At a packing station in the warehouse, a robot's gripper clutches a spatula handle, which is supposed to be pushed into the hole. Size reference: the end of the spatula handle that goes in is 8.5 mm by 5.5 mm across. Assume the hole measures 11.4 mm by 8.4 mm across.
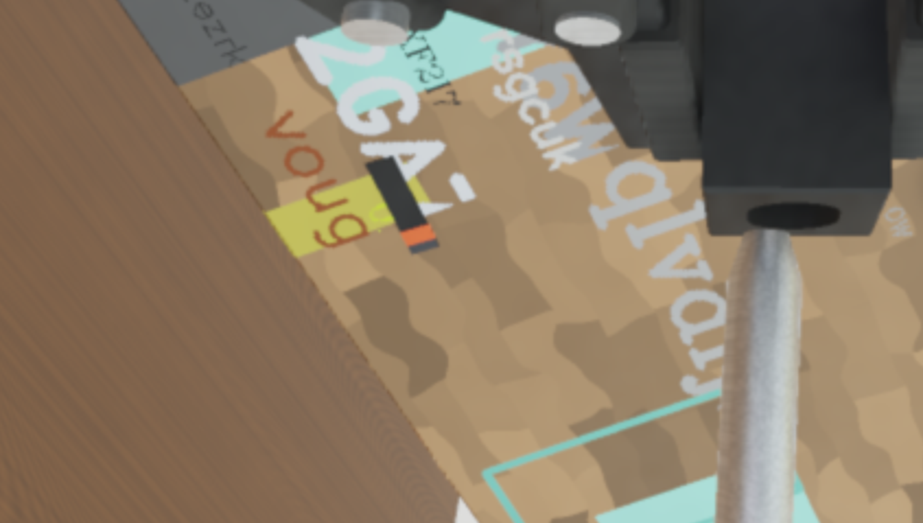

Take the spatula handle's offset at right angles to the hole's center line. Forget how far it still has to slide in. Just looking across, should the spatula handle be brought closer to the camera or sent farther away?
farther away
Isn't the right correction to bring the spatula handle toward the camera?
No
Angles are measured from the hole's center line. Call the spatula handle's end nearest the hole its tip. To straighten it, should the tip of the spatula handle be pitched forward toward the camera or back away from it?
The tip should be pitched back away from the camera.
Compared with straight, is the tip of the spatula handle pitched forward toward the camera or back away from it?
The tip is pitched forward toward the camera.
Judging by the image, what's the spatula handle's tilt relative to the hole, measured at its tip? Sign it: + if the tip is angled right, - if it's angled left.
2°
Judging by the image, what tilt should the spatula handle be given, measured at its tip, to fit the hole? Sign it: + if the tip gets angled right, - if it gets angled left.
-2°
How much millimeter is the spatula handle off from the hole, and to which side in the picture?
2.4 mm to the left
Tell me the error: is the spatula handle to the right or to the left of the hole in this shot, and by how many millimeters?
To the left, 2.4 millimeters
